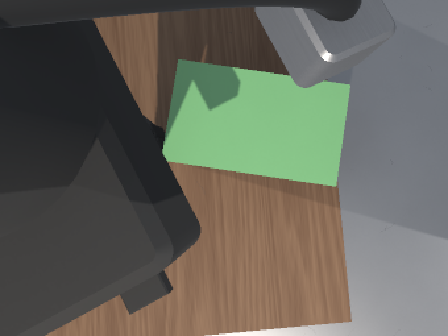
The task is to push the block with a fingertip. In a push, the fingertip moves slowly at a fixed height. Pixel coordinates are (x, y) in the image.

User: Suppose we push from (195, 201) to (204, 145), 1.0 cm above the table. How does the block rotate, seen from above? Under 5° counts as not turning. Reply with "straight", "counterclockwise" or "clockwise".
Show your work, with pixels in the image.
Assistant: In the image, it goes mostly up.
The center of mass is at (259, 128).
The push's line passes left of the center of mass.
Pushing up, left of the center of mass, turns it clockwise.
Answer: clockwise
